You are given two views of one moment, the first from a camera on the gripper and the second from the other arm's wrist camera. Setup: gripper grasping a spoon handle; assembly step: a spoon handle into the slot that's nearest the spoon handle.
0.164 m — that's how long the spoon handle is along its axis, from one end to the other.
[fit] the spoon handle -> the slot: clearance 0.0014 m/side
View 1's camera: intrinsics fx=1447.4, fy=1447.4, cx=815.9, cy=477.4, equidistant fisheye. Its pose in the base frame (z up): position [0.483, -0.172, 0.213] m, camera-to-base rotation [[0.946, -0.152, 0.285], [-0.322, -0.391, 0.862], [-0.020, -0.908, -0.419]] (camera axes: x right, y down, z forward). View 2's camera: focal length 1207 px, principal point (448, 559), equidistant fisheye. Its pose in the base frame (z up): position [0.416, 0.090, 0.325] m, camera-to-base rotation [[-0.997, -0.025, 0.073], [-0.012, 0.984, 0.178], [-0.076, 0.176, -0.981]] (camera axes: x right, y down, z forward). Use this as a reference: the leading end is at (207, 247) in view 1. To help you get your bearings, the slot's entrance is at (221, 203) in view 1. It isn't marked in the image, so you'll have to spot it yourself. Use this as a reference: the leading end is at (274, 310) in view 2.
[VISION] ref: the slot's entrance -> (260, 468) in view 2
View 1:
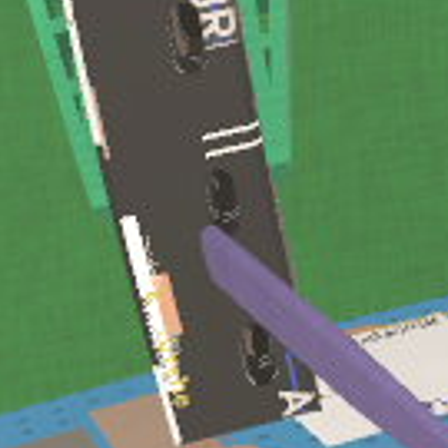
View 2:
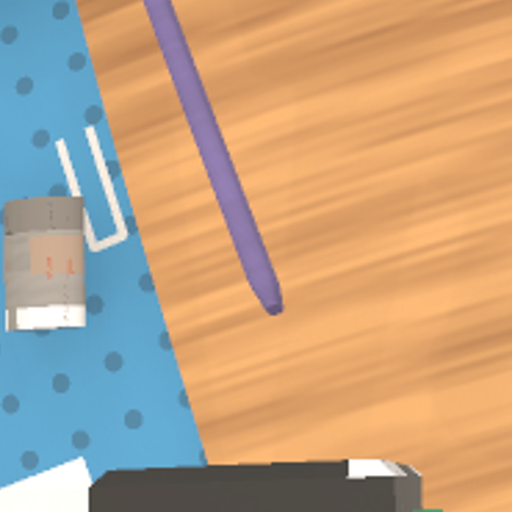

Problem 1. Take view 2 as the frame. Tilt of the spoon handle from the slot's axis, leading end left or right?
Right
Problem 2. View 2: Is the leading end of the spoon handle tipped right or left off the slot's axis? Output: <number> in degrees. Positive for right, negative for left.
19
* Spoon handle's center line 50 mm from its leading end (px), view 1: (319, 344)
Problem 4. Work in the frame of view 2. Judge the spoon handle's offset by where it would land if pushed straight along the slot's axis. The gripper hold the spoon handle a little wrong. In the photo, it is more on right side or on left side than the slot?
Right side
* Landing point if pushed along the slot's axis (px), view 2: (279, 468)
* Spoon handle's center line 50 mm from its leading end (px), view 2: (166, 26)
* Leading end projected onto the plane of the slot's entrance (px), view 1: (208, 207)
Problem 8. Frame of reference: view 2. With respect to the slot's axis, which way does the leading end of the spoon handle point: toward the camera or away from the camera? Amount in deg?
Toward, 7 deg
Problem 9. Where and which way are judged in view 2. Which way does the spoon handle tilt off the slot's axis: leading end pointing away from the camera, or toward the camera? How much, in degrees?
Toward, 7 deg
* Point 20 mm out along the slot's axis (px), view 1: (221, 237)
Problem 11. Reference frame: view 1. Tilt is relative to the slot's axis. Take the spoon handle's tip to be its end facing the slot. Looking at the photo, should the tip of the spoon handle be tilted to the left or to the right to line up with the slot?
To the right.
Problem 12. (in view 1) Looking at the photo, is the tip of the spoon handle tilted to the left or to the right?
To the left.
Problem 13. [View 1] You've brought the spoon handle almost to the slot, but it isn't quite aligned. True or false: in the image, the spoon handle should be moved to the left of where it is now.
False
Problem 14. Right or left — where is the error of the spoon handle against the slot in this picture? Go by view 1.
Left
